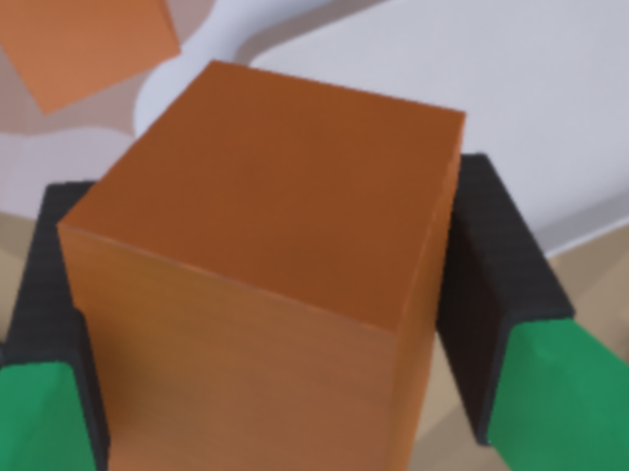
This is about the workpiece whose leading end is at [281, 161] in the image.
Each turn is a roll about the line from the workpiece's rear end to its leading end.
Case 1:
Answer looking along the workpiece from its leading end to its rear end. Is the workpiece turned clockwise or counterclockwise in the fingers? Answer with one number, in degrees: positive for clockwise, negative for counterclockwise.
28

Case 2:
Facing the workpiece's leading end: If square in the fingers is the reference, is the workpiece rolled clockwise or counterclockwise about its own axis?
clockwise

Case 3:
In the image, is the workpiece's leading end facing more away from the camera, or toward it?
toward
